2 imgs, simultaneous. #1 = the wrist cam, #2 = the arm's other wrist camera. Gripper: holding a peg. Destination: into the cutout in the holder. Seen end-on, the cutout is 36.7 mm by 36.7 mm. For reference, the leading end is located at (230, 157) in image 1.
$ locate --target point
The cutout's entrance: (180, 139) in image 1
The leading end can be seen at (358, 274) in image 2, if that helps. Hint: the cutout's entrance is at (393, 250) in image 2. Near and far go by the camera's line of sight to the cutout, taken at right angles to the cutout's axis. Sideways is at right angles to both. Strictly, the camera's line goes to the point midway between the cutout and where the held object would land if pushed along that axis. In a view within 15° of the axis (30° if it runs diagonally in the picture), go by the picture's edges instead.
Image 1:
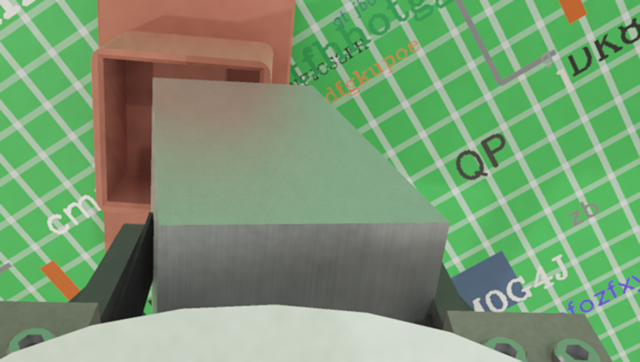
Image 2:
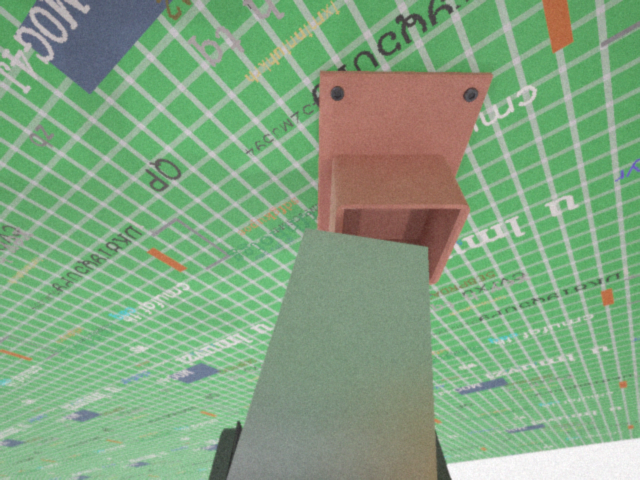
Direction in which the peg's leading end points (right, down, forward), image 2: [0.19, -0.72, 0.67]
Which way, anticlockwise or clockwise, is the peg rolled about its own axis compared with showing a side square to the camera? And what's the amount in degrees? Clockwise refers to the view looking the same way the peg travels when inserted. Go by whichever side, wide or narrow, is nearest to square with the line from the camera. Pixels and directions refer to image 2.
Clockwise, 2 degrees
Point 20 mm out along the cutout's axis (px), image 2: (403, 298)
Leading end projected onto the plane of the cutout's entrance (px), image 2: (355, 250)
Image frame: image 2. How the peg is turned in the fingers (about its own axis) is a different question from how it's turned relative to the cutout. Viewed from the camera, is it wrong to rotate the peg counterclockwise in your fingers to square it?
No
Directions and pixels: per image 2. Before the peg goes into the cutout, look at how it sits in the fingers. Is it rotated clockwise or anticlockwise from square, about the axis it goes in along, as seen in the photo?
It's rotated clockwise from square.
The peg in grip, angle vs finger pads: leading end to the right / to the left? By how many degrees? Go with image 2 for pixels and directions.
Right, 12 degrees
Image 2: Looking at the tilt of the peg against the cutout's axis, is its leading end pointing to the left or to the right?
Right
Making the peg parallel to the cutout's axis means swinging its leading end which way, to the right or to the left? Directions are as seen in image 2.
Left
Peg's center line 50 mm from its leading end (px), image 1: (268, 261)
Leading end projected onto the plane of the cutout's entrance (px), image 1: (234, 143)
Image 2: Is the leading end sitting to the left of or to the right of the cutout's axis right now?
Left
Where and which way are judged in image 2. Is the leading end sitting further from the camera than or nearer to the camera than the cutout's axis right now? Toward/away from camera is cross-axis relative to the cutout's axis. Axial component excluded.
Nearer
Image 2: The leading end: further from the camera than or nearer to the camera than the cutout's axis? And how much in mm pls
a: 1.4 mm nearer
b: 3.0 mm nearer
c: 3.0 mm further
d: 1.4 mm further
b
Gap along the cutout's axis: 10.5 mm
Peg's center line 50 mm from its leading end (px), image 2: (334, 447)
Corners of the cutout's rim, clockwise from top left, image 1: (101, 58), (260, 72), (251, 212), (106, 203)
